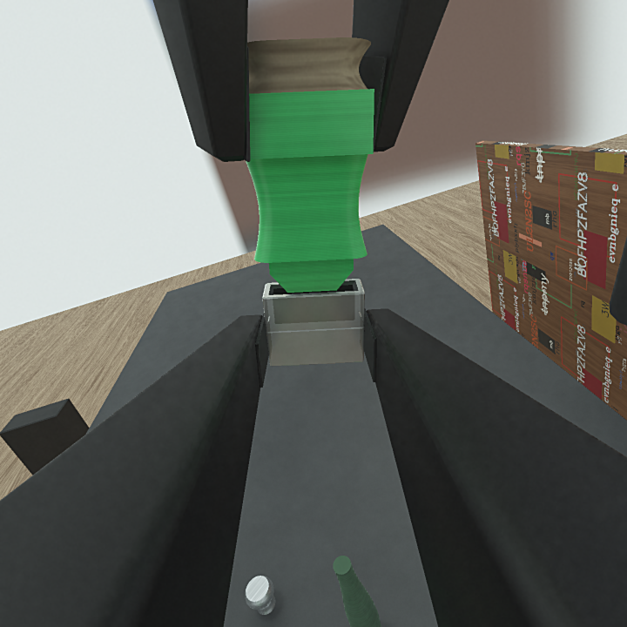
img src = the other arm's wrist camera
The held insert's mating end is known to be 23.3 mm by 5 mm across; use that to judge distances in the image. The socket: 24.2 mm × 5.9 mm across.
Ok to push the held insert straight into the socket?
Not yet. Swing the held insert's rear end 4 degrees toward the camera, pivoting on its tip. Shift the held insert 3.7 mm away from the camera. Then guide it straight in.

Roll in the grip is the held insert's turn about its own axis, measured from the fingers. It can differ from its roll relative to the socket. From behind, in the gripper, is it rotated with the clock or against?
with

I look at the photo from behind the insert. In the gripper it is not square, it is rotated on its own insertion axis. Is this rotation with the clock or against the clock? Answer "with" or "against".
with

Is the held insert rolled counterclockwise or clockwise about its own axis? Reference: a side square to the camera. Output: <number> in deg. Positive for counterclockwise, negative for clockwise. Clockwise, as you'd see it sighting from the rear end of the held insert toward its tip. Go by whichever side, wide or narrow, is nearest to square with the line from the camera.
1

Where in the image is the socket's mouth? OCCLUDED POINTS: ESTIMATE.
[313, 287]

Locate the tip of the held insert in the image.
[312, 289]

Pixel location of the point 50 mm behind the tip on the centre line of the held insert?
[304, 95]

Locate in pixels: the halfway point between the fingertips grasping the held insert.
[302, 151]

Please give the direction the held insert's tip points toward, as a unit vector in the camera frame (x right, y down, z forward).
[0.04, 0.92, 0.39]

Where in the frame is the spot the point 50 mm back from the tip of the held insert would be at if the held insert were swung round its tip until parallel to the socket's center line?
[302, 94]
